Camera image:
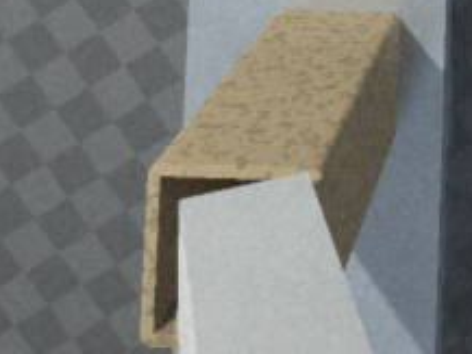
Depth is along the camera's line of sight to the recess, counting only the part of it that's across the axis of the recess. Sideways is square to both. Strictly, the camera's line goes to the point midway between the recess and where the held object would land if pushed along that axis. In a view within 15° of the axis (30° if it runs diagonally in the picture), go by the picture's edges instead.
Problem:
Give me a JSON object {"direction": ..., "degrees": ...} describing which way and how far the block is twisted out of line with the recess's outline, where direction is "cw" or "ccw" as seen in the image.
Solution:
{"direction": "ccw", "degrees": 1.8}

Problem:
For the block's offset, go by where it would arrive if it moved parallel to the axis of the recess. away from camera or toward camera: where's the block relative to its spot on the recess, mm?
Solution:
toward camera, 7 mm

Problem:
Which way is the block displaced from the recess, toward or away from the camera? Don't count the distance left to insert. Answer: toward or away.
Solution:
toward

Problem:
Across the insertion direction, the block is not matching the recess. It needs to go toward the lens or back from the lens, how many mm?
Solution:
Back from the lens, 7 mm.

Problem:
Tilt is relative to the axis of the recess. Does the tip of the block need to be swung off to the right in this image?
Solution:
Yes.

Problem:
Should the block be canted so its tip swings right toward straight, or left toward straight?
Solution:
Right

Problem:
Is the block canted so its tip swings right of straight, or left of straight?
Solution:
Left

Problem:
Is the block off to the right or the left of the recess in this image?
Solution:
The right
